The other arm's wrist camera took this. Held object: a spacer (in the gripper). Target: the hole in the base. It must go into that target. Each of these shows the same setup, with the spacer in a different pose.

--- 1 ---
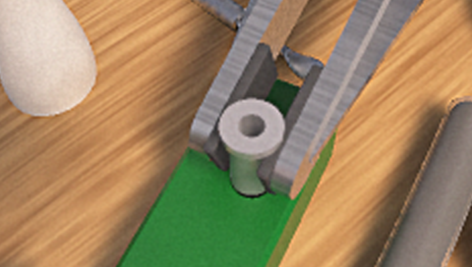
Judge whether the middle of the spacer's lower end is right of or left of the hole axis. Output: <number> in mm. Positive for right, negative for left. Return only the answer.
0.0
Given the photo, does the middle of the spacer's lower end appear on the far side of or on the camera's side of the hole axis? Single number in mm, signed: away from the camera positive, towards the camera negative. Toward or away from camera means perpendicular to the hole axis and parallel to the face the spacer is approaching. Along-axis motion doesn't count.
0.0
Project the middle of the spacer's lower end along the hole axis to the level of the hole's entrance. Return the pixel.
(251, 178)

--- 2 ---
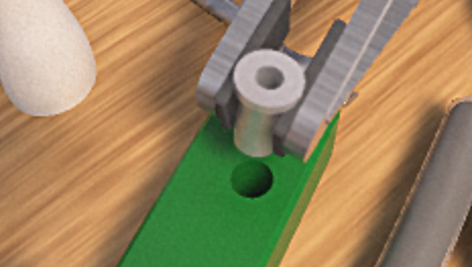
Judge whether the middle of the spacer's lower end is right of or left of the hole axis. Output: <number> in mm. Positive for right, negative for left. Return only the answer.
+0.9
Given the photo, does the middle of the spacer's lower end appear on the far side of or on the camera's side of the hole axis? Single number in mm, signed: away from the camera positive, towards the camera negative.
+1.4
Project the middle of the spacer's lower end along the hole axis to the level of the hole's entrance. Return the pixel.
(256, 173)

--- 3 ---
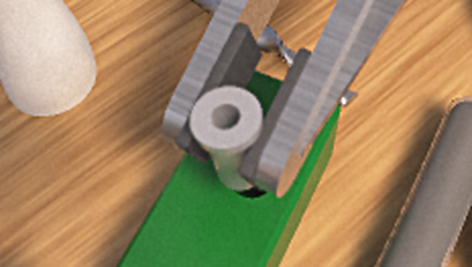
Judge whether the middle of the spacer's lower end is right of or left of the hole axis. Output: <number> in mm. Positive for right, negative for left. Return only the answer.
-2.1
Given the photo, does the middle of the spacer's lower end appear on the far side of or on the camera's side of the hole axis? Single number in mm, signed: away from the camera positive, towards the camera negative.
-4.4
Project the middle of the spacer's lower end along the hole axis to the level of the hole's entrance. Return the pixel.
(241, 198)

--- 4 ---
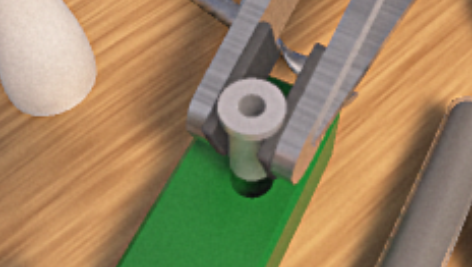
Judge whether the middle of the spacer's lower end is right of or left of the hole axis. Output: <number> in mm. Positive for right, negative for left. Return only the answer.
0.0
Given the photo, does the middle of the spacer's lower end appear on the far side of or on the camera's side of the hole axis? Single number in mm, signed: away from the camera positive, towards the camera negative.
0.0
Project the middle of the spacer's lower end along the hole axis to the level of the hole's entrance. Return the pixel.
(252, 178)

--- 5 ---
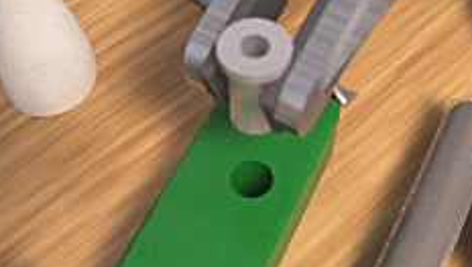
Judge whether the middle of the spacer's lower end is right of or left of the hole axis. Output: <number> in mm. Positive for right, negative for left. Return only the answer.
+0.6
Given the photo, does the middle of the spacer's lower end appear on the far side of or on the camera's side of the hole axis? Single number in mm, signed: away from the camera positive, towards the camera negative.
+1.2
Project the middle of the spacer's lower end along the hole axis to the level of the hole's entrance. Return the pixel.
(255, 174)

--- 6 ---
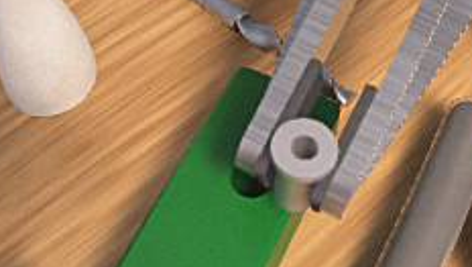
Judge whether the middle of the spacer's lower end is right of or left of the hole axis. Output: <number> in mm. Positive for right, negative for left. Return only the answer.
+9.0
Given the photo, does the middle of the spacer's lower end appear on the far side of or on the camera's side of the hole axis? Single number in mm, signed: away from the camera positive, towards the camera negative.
-3.9
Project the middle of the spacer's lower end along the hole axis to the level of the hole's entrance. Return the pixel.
(294, 198)

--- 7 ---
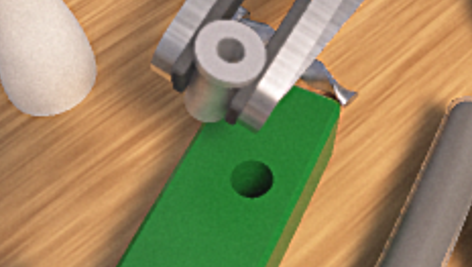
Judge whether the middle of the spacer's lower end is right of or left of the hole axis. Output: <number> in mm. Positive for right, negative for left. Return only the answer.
-8.1
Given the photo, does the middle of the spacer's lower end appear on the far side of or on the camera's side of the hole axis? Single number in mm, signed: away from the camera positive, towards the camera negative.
+6.7
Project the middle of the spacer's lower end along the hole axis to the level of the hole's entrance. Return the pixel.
(212, 153)

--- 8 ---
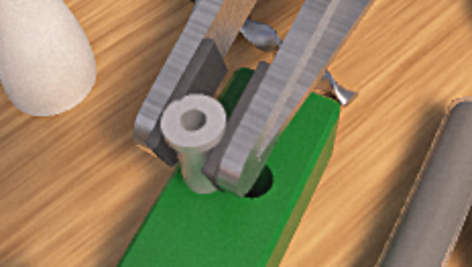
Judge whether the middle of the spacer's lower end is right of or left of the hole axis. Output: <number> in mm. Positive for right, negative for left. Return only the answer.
-9.6
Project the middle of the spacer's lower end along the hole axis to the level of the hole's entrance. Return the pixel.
(205, 180)
